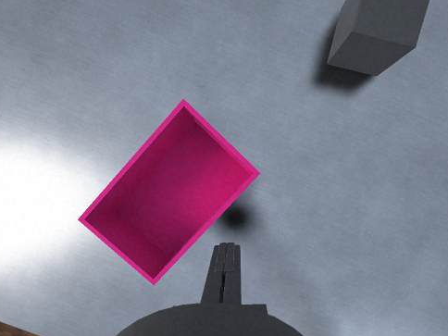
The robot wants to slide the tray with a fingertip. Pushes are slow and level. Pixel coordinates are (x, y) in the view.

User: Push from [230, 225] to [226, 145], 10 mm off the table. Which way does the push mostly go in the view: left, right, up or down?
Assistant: up

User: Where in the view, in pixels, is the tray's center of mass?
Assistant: [178, 194]

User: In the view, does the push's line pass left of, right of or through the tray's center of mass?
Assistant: Right of it

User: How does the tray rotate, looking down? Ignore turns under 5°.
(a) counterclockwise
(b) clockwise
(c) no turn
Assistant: a
